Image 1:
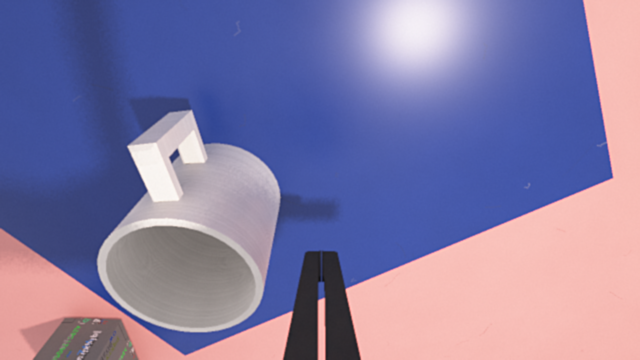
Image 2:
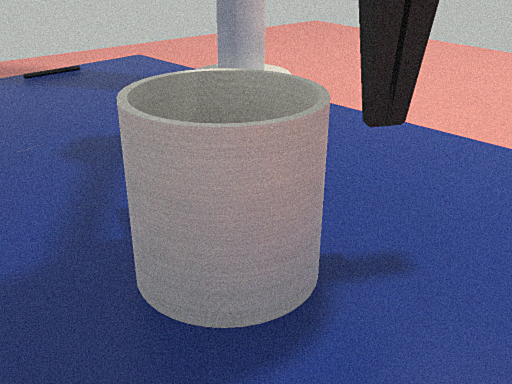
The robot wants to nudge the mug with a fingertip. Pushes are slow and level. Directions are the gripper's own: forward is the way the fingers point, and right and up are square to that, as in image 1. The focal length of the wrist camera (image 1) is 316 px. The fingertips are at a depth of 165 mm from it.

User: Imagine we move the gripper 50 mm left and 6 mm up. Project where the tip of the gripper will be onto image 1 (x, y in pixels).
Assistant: [223, 244]

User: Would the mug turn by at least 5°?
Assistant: No

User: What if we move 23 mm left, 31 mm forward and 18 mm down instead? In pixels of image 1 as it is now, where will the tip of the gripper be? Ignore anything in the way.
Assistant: [284, 240]
